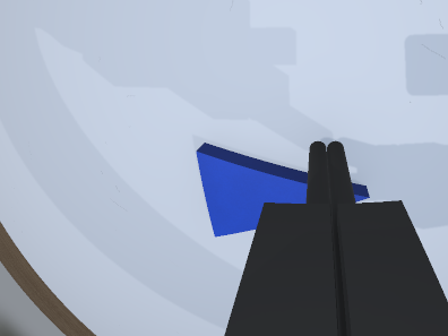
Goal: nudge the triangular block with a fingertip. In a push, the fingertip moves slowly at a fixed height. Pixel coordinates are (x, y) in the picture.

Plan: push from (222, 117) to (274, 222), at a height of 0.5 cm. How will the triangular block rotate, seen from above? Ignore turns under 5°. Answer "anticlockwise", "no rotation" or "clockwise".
anticlockwise
